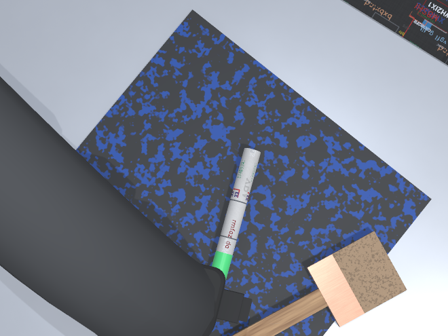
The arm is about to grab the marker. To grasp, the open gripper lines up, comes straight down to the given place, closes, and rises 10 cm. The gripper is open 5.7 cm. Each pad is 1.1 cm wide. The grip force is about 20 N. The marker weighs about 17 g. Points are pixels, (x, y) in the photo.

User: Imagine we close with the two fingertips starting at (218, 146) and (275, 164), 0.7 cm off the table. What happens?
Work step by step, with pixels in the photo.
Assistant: Way in: clear.
The fingers overlap it by 0.9 cm from their tips.
Width at the pads: 1.6 cm
Once gripped, the pads press on it head-on.
Weight: about 17 g
Center of mass: (232, 222), 6.4 cm horizontally from the middle of where it's gripped
The pads can hold that.
Answer: It's held firmly, and lifts cleanly.
